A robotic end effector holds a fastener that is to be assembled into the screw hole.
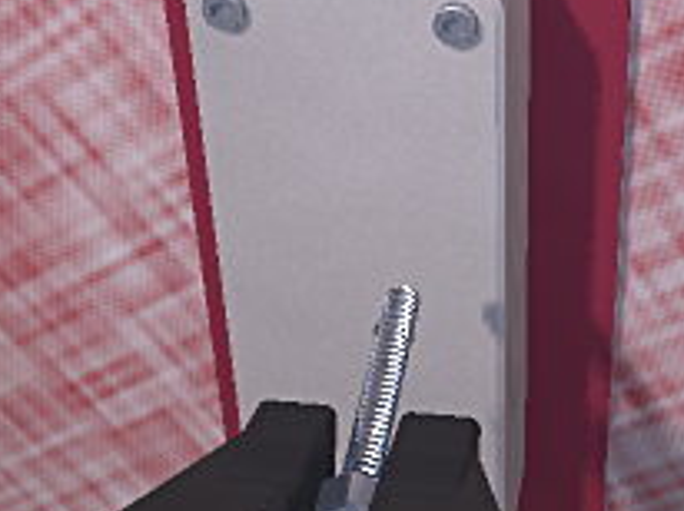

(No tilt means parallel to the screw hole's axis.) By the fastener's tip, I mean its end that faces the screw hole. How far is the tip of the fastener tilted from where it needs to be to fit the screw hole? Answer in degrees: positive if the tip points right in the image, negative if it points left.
-4°
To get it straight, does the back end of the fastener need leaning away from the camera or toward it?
Toward the camera
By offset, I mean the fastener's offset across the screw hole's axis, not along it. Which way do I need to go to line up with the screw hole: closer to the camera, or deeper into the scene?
Deeper into the scene.
